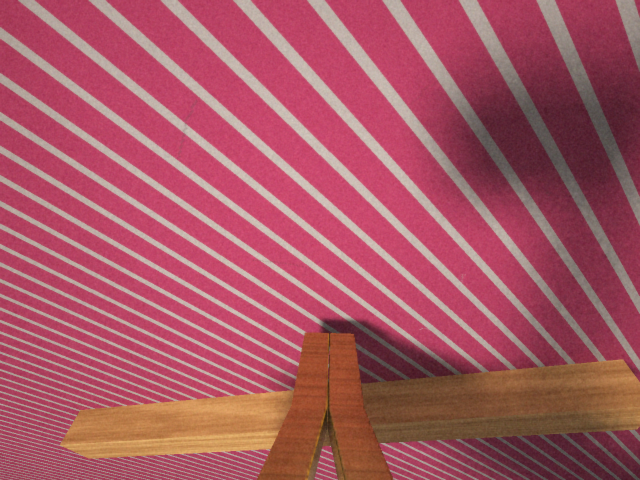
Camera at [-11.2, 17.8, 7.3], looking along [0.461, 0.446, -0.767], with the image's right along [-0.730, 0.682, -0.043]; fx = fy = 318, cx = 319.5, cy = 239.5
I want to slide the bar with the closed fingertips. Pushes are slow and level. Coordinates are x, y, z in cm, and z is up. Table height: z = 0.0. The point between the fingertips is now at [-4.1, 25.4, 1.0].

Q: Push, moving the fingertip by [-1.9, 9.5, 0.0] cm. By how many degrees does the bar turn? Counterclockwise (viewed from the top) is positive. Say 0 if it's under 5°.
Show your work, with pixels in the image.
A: The push goes from [329, 347] to [495, 420].
In the image, it goes mostly right.
The center of mass is at [307, 418].
The push's line passes above the center of mass.
Pushing right, above the center of mass, turns it clockwise.
Answer: -13

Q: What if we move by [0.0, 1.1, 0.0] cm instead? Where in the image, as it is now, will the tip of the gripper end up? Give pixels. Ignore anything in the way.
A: [348, 359]

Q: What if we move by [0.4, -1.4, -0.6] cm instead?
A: [294, 319]

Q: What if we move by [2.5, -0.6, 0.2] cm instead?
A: [269, 368]
